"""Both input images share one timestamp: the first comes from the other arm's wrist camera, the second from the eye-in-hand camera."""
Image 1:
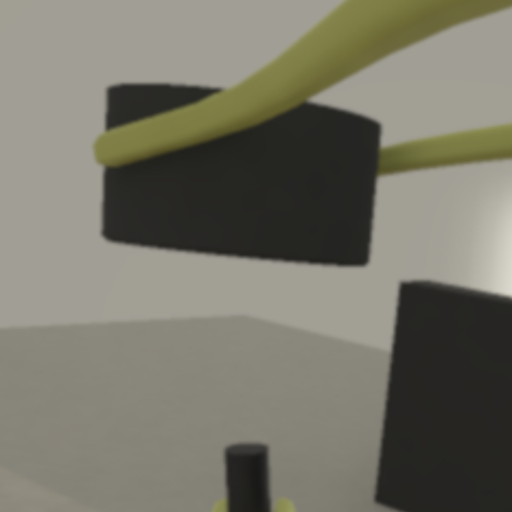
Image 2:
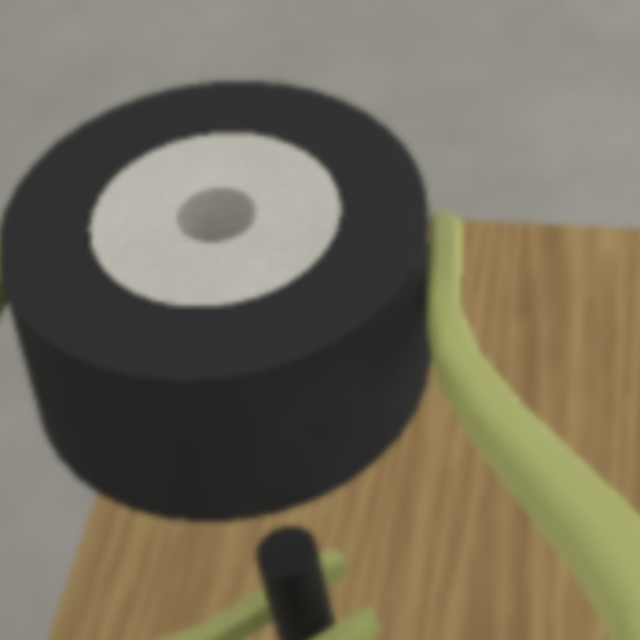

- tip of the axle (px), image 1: [246, 448]
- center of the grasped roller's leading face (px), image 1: [238, 253]
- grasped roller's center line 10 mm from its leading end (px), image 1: [243, 188]
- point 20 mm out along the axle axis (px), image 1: [241, 327]
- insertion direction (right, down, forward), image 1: [-0.01, 0.97, 0.25]
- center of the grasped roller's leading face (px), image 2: [237, 361]
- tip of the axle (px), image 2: [286, 550]
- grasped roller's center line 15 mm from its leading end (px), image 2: [223, 262]
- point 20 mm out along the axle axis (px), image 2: [256, 435]
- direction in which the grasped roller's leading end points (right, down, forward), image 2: [-0.03, 0.78, 0.63]
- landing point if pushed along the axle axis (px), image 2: [286, 550]
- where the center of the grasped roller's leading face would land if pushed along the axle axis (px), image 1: [246, 448]
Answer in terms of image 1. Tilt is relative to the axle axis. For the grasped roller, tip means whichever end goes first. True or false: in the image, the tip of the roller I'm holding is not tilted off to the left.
False
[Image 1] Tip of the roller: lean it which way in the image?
Right
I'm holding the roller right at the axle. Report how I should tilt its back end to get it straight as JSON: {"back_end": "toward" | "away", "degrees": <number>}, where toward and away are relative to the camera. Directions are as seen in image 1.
{"back_end": "toward", "degrees": 2}
